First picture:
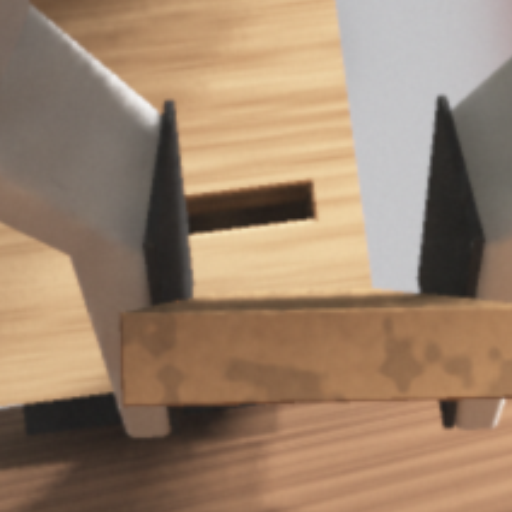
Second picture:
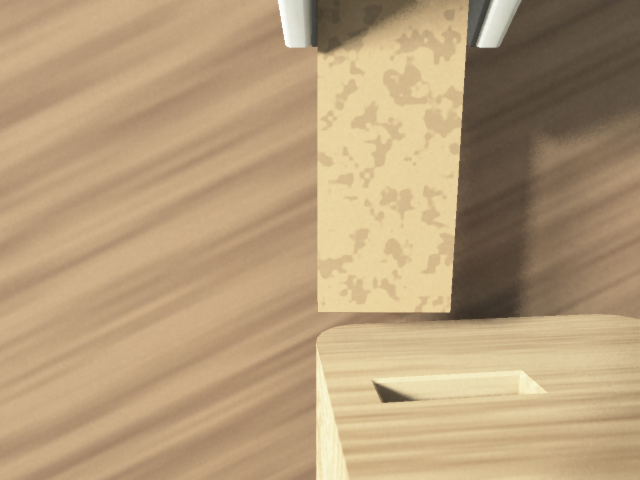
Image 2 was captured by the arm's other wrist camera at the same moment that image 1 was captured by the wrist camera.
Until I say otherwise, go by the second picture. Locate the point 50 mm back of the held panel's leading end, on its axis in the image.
(389, 45)
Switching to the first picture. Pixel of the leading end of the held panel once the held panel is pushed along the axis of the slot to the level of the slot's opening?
(298, 306)
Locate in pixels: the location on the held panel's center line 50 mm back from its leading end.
(306, 321)
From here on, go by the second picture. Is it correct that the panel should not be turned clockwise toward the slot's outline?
Yes
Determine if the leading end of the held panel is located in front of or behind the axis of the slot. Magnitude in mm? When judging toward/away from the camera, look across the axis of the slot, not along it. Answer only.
behind, 14.4 mm
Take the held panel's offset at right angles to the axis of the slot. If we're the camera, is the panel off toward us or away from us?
away from us
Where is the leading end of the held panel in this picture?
(381, 307)
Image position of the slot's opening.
(456, 385)
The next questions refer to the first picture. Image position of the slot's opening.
(237, 210)
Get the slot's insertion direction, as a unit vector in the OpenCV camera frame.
[-0.02, -0.01, 1.00]
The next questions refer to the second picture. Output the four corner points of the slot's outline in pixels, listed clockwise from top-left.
(374, 380), (520, 372), (542, 391), (384, 400)
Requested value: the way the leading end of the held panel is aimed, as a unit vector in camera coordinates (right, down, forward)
[0.00, 0.98, 0.20]
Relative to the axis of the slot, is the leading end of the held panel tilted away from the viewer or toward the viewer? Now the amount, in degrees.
0°
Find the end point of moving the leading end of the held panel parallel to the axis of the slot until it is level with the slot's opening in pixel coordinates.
(380, 342)
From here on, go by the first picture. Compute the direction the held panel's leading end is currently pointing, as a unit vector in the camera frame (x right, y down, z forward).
[-0.02, -0.01, 1.00]
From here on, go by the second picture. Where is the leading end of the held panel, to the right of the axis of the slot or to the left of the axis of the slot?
left
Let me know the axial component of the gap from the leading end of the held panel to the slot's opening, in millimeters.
7.6 mm
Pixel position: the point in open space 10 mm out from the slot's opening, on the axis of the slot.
(460, 329)
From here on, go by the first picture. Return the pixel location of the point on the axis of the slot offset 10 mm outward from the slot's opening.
(234, 206)
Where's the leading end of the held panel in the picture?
(299, 307)
